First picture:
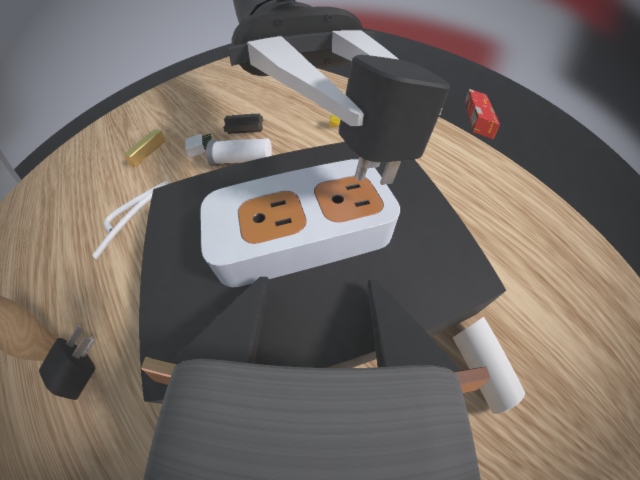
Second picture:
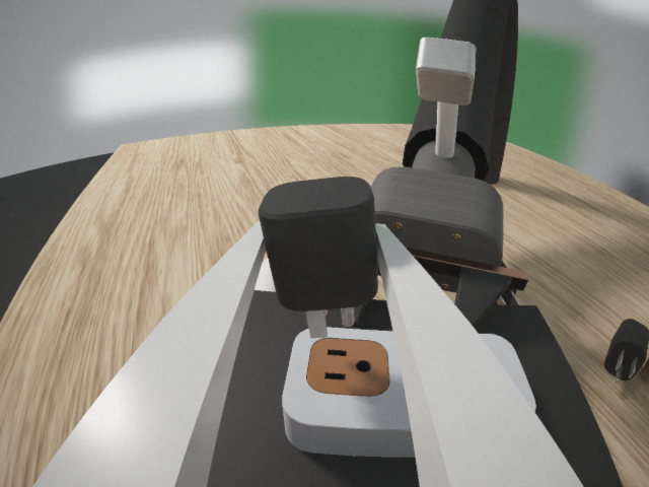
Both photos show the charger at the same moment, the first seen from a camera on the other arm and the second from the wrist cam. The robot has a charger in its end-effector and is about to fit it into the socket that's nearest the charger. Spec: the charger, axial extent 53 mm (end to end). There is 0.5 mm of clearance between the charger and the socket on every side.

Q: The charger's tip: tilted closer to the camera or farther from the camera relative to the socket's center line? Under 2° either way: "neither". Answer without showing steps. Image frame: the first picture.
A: closer

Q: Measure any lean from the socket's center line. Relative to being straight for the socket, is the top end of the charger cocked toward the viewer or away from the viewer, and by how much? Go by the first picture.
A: Away from the viewer, 4°

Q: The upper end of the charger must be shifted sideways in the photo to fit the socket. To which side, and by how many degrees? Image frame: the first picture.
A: Left, 7°

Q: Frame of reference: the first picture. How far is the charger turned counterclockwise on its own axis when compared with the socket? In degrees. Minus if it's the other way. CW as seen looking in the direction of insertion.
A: +4

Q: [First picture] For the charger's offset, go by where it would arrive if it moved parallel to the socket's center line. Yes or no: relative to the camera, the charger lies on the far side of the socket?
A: No

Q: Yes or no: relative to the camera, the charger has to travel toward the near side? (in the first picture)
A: No
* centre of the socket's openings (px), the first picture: (348, 196)
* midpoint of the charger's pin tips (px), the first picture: (370, 176)
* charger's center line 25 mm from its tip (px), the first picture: (384, 130)
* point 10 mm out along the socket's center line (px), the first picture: (349, 182)
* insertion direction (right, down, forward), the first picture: [0.01, 0.58, 0.82]
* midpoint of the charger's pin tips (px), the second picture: (333, 324)
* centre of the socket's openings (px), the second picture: (348, 365)
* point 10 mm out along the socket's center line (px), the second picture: (351, 348)
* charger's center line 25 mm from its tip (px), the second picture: (325, 270)
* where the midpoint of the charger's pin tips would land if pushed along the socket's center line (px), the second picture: (331, 353)
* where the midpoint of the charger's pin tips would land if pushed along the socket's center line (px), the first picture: (366, 201)

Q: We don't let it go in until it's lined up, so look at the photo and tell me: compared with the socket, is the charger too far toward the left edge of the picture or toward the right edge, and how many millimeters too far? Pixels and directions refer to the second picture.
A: Toward the left edge, 7.7 mm
